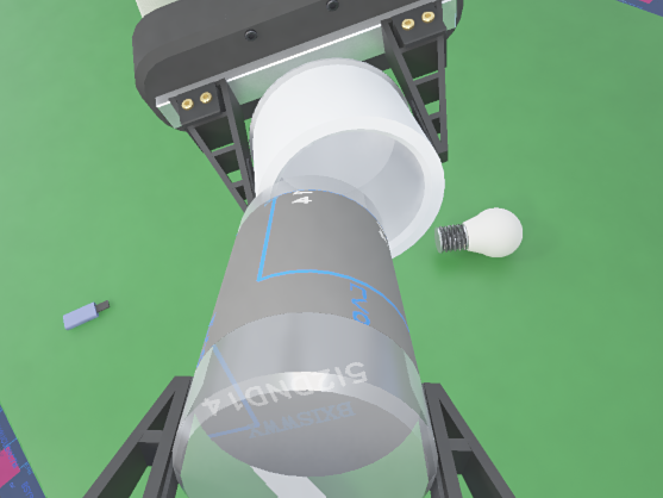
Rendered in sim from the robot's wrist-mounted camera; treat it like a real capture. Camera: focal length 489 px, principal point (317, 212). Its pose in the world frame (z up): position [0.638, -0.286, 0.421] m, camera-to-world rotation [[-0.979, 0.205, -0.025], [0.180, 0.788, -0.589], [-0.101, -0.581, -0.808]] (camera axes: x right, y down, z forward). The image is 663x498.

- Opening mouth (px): (352, 203)
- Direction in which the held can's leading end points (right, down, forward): [0.01, -0.46, 0.89]
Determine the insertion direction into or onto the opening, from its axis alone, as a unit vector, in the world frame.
[-0.01, -0.96, -0.28]
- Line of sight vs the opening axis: 38°
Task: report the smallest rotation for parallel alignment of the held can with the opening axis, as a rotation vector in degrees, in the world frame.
[-11, -2, 6]
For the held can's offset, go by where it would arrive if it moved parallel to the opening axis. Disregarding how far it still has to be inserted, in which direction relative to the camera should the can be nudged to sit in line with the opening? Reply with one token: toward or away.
toward
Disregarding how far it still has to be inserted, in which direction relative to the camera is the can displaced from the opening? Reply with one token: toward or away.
away
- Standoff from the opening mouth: 5.2 mm
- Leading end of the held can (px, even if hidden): (312, 239)
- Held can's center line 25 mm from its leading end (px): (310, 282)
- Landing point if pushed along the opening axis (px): (310, 230)
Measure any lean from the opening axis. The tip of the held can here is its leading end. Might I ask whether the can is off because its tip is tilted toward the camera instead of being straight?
No
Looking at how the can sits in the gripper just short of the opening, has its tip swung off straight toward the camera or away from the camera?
Its tip has swung 11° away from the camera.
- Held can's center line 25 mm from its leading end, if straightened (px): (322, 292)
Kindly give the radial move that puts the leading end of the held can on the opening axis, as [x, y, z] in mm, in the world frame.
[-15.9, -2.1, 8.0]
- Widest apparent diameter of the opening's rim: 154 px
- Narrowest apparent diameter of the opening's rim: 121 px
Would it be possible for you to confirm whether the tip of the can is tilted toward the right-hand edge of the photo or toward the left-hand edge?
It is tilted toward the right-hand edge.
